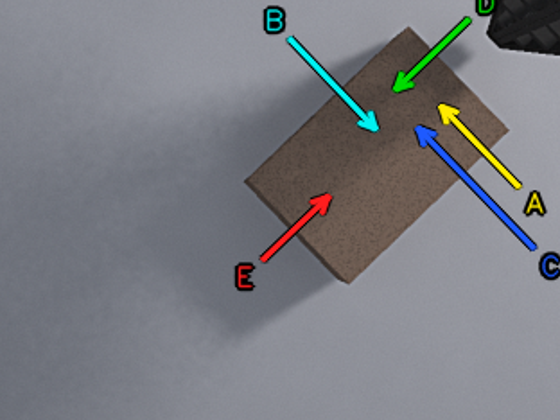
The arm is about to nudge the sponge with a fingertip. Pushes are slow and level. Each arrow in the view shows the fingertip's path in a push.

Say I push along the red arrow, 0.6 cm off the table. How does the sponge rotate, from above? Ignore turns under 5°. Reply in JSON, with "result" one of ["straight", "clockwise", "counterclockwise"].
{"result": "straight"}
